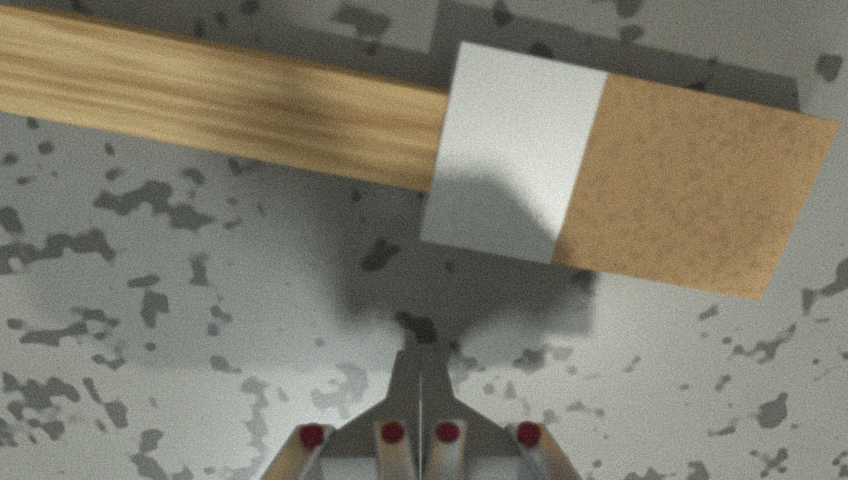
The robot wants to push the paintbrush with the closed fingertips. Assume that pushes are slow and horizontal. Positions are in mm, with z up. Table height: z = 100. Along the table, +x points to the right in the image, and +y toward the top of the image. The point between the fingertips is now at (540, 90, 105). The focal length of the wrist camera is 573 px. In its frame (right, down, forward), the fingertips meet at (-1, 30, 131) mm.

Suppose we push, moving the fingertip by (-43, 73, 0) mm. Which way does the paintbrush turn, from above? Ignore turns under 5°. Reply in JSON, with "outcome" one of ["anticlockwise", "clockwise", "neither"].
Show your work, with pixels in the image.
The push goes from (420, 370) to (183, 30).
In the image, it goes mostly up.
The center of mass is at (459, 144).
The push's line passes left of the center of mass.
Pushing up, left of the center of mass, turns it clockwise.
Answer: {"outcome": "clockwise"}
